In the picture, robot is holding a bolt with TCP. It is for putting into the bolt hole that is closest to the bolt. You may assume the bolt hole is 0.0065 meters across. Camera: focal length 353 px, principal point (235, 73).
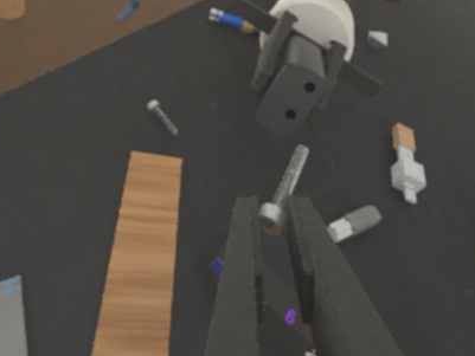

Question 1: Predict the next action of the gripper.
Tilt the bolt's rear end 18.4° right and 13.6° towards the camera, pivoting on its tip. Move the bolt 4.0 mm right and 2.1 mm away from the camera. Then slide it straight in.
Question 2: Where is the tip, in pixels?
(302, 150)
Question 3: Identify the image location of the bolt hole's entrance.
(309, 87)
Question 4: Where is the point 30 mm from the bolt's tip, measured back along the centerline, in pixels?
(273, 215)
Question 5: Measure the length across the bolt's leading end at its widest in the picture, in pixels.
13 px
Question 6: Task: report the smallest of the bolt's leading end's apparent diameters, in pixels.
8 px
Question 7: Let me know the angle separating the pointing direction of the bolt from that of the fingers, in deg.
34.6°
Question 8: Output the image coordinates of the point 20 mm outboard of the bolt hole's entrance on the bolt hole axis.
(310, 103)
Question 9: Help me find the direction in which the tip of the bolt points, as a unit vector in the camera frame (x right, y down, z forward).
[0.44, -0.55, 0.71]
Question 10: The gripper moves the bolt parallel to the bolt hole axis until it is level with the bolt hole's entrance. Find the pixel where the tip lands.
(302, 84)
